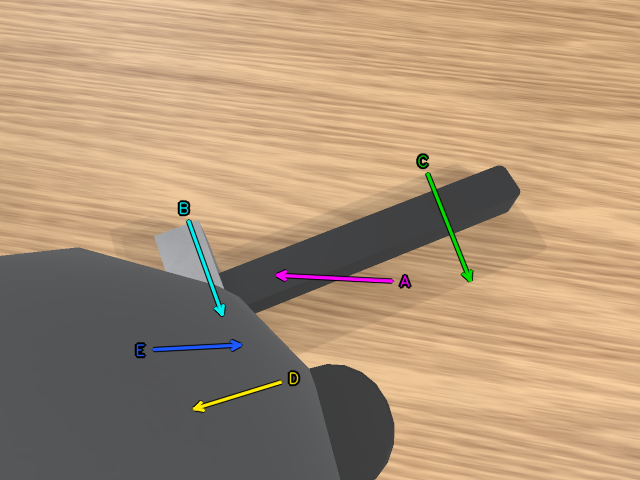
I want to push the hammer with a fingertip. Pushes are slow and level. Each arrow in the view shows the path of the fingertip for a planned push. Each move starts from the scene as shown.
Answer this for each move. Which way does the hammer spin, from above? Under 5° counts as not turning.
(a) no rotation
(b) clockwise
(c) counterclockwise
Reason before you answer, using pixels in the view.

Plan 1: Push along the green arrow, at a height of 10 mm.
Center of mass: [222, 292]
Path: [427, 174] to [469, 280]
Looking along the push, its line passes 160 mm left of the center of mass.
Pushing on the left turns it clockwise.
Answer: b

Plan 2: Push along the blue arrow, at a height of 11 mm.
Center of mass: [222, 292]
Path: [154, 349] to [239, 345]
Looking along the push, its line passes 34 mm right of the center of mass.
Pushing on the right turns it counterclockwise.
Answer: c

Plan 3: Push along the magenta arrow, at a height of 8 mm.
Center of mass: [222, 292]
Path: [391, 281] to [277, 275]
Looking along the push, its line passes 16 mm right of the center of mass.
Pushing on the right turns it counterclockwise.
Answer: c
